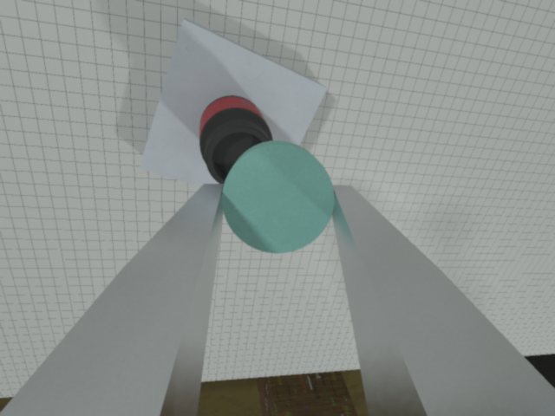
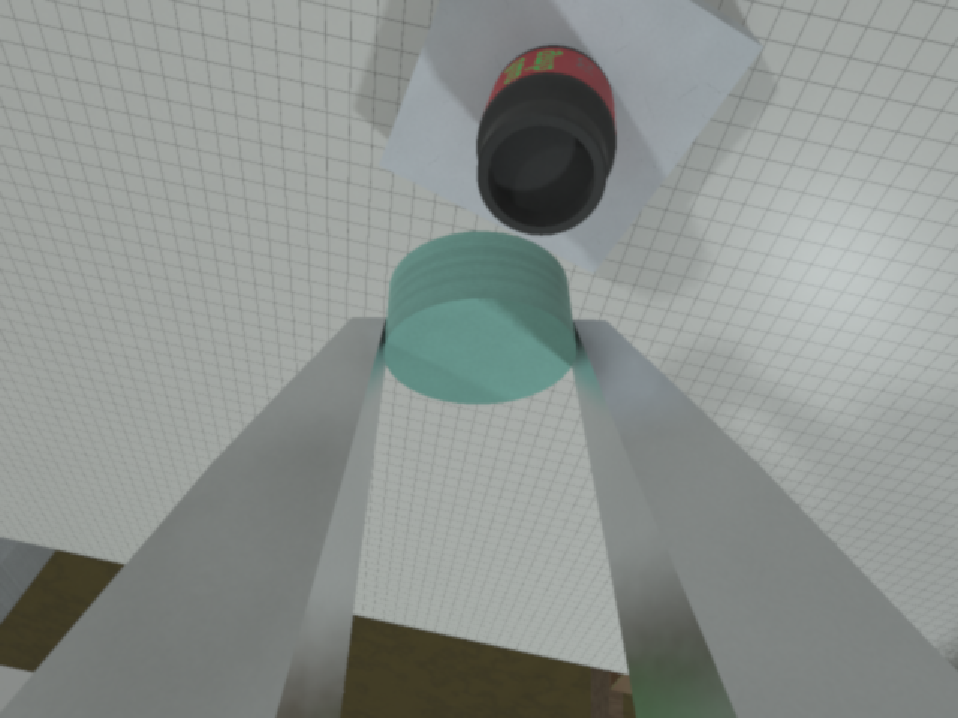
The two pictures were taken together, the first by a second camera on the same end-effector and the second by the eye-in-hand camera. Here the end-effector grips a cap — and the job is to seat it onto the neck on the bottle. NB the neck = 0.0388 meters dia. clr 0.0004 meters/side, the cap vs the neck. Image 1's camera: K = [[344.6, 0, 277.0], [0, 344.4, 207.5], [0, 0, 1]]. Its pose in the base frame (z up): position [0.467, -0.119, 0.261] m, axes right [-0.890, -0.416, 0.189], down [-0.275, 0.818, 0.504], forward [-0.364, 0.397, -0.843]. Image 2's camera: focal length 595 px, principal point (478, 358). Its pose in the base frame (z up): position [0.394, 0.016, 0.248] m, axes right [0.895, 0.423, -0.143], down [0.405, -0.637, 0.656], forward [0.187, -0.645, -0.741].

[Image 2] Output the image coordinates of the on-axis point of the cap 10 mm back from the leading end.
(479, 328)

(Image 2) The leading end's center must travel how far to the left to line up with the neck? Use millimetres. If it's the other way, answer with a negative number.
-10

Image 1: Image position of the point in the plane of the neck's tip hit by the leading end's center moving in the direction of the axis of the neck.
(259, 147)

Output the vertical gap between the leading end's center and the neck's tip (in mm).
52

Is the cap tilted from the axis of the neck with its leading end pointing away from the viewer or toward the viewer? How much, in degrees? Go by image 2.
14° toward

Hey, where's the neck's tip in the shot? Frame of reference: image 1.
(240, 159)

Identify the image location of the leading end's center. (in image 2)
(478, 294)

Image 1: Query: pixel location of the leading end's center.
(277, 190)

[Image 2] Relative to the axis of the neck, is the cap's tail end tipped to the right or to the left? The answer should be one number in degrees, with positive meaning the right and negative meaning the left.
11

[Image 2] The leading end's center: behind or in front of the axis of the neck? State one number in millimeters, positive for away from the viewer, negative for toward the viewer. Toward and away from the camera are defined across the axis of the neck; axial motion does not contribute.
8

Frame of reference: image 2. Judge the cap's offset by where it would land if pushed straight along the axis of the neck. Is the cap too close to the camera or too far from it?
Too far

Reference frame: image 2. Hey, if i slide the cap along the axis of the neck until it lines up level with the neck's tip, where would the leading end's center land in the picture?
(503, 196)

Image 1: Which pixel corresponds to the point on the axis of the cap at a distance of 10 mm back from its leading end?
(277, 196)

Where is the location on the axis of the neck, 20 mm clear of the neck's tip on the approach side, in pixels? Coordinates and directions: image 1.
(244, 174)

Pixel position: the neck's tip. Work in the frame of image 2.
(540, 179)

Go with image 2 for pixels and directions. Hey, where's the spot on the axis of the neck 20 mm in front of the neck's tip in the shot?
(535, 211)

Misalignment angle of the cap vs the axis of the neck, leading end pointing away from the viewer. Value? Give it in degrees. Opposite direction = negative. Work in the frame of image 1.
17

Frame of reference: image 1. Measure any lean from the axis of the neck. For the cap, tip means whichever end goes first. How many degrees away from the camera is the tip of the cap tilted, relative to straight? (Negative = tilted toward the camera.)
17°
